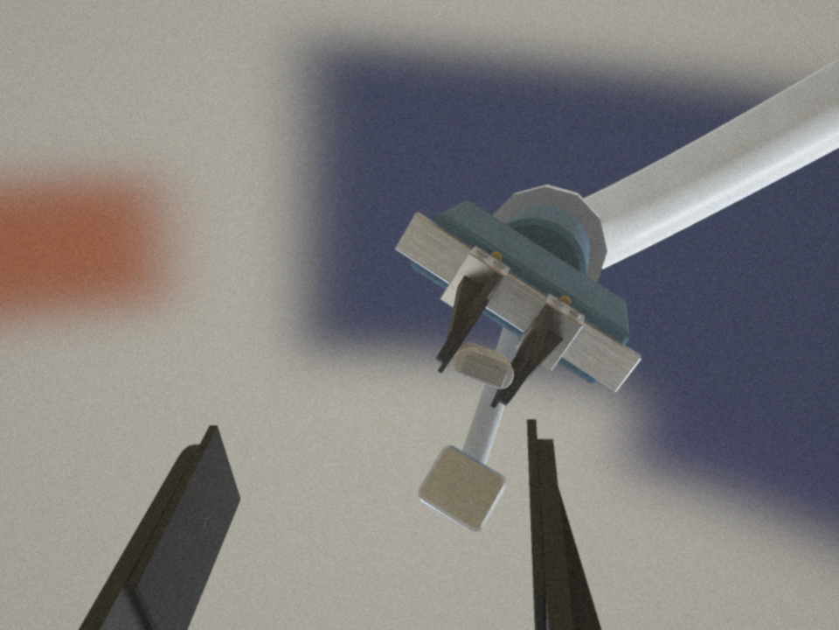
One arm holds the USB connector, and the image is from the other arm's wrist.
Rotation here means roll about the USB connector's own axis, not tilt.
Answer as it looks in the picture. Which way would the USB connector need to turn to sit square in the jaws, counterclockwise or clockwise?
clockwise

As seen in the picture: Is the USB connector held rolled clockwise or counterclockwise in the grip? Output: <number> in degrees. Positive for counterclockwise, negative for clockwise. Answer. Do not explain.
13

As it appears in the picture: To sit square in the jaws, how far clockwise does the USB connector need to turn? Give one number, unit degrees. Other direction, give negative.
13

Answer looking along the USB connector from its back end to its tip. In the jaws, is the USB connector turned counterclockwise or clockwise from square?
clockwise
